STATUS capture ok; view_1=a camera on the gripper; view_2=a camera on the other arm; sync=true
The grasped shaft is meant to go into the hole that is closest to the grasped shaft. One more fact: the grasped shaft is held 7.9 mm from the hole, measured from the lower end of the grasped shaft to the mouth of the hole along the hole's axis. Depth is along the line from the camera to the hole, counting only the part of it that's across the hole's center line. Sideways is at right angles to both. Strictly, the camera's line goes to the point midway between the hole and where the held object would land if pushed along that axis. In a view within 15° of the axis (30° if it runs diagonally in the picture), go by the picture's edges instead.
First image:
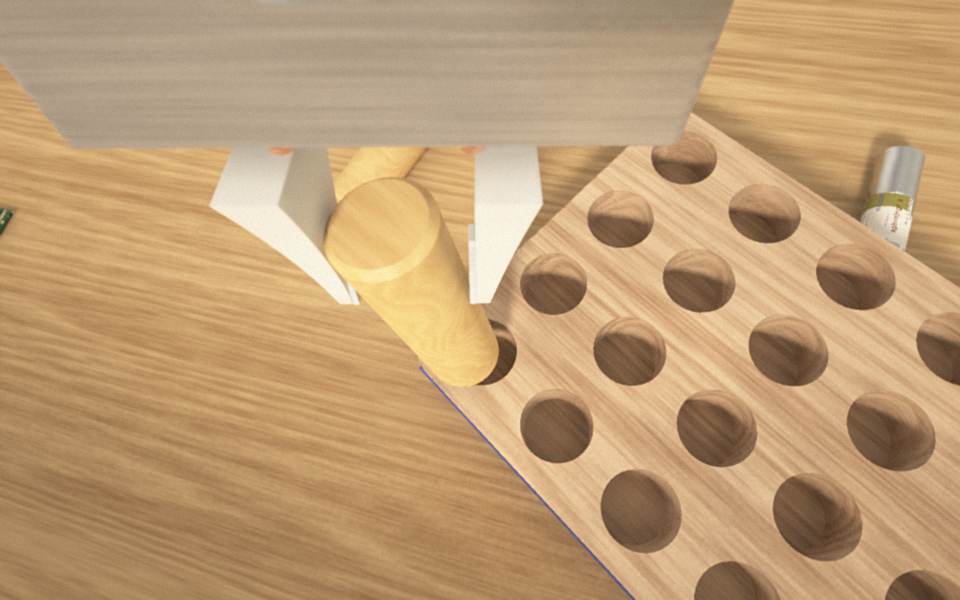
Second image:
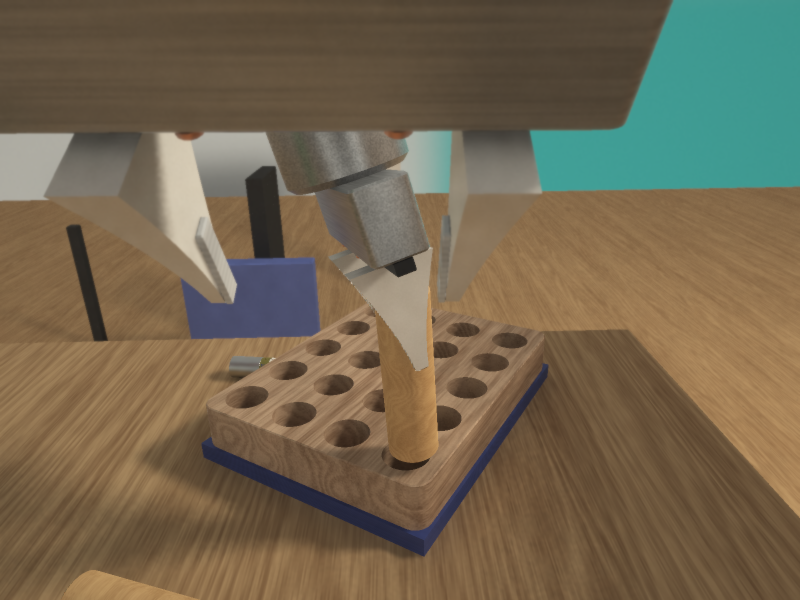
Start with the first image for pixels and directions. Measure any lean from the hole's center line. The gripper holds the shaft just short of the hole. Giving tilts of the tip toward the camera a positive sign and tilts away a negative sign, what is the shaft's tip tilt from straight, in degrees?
+4.4°
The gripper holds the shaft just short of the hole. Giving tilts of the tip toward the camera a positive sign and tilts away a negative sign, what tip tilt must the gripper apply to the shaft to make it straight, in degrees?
-4.4°
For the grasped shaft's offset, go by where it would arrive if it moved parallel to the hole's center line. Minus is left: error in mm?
-7 mm
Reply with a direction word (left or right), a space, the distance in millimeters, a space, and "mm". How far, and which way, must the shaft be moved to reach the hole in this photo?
right 7 mm
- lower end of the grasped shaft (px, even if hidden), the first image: (464,353)
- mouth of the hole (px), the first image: (482,351)
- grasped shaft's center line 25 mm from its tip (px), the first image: (450,332)
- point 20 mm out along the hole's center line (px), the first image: (475,338)
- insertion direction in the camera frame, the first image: [0.13, 0.33, 0.93]
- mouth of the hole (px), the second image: (406,454)
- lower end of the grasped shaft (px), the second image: (413,448)
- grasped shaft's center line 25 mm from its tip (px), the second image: (410,411)
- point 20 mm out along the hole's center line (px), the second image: (405,424)
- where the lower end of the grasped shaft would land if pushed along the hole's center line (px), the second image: (413,459)
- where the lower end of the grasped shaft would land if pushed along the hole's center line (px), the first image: (467,358)
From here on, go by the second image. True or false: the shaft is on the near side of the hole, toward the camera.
True
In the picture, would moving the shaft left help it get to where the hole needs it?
Yes
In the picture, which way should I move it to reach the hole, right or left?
left
